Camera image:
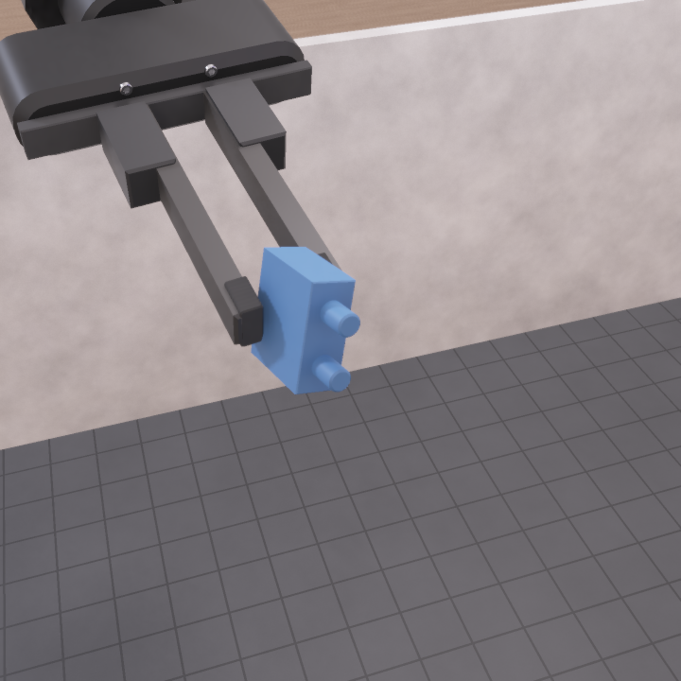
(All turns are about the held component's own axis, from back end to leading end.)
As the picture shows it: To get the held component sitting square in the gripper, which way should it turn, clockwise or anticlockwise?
anticlockwise
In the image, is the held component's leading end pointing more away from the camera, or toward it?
toward
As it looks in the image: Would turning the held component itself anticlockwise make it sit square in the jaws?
yes
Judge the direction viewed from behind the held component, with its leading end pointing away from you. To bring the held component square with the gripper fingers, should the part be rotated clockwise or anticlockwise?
clockwise
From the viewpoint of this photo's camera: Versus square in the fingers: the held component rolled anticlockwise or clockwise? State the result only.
clockwise
